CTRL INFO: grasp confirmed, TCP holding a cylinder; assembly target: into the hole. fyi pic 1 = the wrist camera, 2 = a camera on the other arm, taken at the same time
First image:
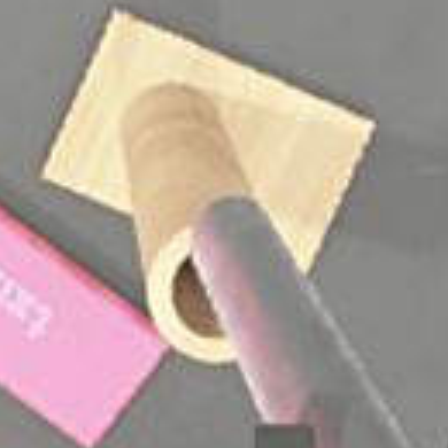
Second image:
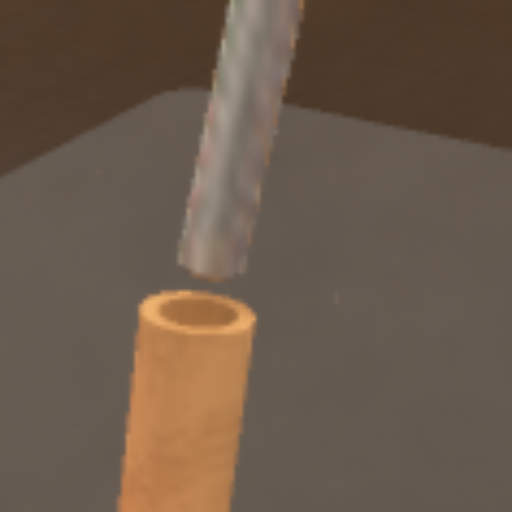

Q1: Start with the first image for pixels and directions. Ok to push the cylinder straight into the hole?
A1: Not yet. Swing the cylinder's back end 4 deg left and 3 deg to the near side, pivoting on its tip. Shift the cylinder 2.9 mm left and 6.8 mm to the far side. Then push it straight in.
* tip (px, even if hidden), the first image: [229, 234]
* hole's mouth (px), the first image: [219, 290]
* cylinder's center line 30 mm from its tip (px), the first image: [315, 398]
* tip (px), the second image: [209, 270]
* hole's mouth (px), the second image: [197, 312]
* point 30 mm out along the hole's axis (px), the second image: [225, 83]
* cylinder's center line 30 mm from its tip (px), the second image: [257, 48]
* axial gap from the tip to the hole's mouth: 3.3 mm
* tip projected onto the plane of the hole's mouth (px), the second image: [206, 293]
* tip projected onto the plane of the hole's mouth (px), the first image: [225, 222]

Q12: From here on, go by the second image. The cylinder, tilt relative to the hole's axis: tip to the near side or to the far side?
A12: far side

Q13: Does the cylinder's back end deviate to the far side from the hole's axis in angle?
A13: no
